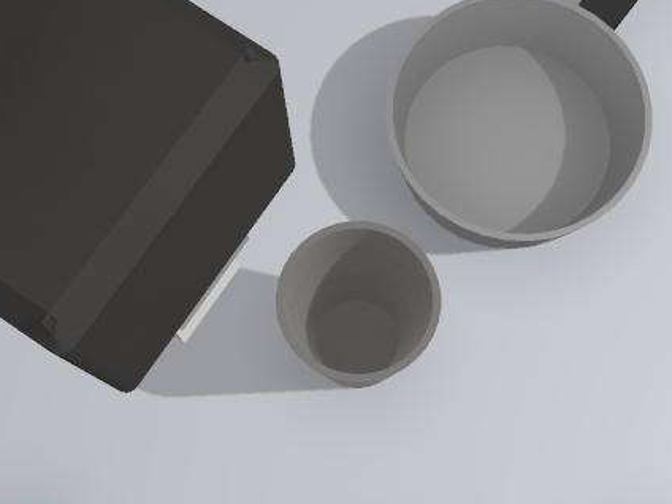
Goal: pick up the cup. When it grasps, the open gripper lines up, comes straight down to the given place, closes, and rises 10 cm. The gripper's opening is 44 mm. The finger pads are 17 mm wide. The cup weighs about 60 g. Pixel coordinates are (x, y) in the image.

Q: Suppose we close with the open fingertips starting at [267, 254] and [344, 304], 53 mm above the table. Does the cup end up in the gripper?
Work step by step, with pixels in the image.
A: Way in: clear.
The fingers overlap it by 41 mm from their tips.
Width at the pads: 8 mm
Once gripped, the pads press on it about 5° from head-on.
Weight: about 60 g
Center of mass: [357, 323], 31 mm horizontally from the middle of where it's gripped
The pads can hold that.
Answer: Yes
